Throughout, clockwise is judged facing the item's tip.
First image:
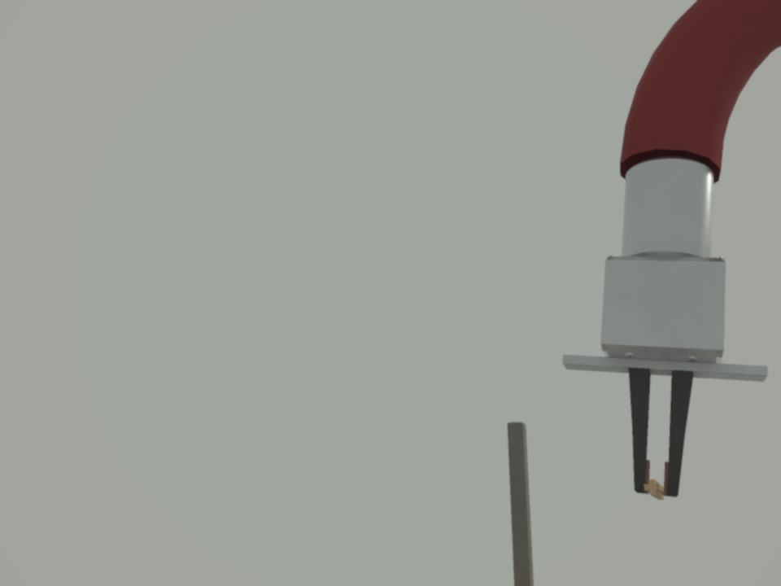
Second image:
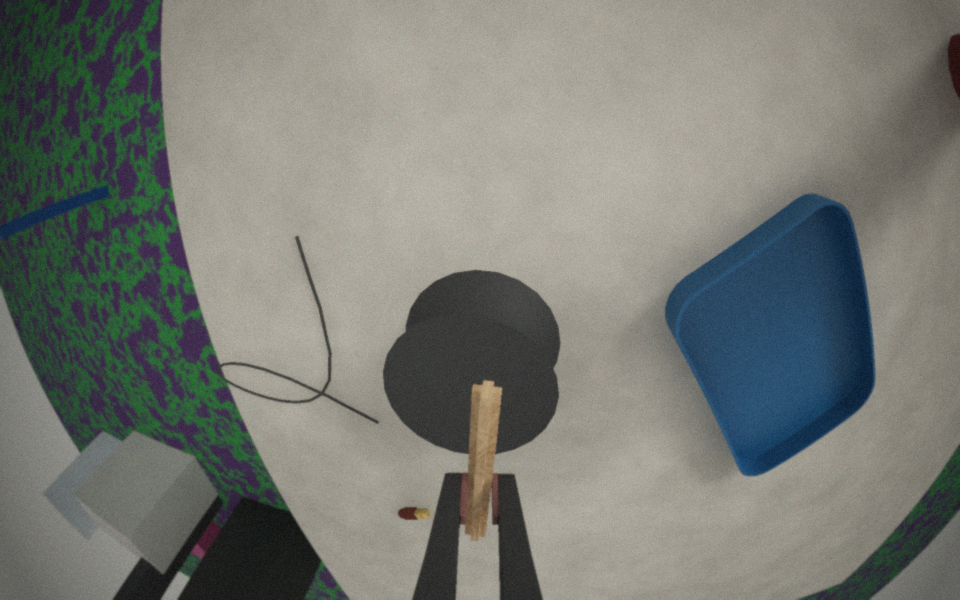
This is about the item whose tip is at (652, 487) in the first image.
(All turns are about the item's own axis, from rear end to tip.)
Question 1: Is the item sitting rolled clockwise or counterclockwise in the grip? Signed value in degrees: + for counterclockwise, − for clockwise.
7

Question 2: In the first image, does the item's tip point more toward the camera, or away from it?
Toward

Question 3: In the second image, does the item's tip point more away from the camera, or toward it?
Away
